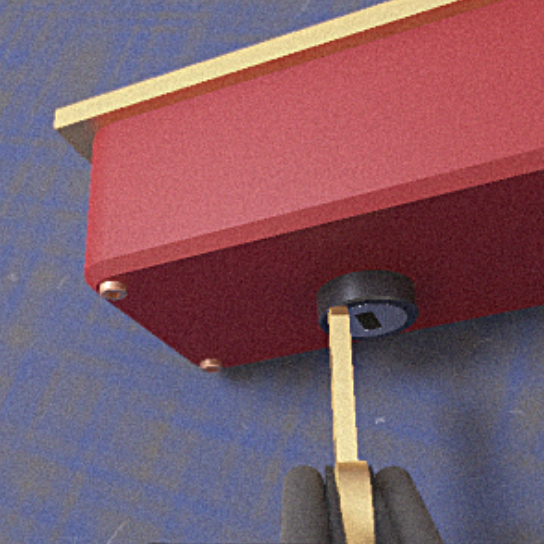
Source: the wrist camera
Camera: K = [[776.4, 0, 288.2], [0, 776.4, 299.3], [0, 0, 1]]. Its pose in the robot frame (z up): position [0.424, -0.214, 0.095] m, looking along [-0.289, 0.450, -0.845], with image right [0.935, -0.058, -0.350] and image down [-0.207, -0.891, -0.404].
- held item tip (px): [337, 310]
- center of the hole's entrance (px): [368, 321]
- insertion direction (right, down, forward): [-0.06, -0.89, 0.45]
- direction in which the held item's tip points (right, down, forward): [-0.01, -0.86, 0.52]
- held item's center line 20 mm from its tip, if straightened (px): [349, 434]
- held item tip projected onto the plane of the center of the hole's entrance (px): [336, 294]

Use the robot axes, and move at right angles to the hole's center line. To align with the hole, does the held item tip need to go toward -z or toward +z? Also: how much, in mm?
12.1 mm -z

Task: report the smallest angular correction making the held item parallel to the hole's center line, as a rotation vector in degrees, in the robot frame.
[5, 0, 1]

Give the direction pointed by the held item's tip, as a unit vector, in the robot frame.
[0.02, 1.00, -0.09]

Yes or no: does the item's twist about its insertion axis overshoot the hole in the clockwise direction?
Yes

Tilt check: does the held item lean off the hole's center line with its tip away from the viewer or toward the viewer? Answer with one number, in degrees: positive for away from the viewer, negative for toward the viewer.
+5

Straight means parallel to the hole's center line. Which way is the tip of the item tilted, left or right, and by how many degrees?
Right, 2 degrees

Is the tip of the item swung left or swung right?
It's swung right.

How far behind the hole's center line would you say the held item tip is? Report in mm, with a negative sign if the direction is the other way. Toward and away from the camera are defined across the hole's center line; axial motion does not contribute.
-11.3

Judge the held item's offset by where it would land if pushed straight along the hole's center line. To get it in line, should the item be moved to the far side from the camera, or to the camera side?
To the far side from the camera, 11.3 mm.

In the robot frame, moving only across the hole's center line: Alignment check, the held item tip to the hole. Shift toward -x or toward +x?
+x
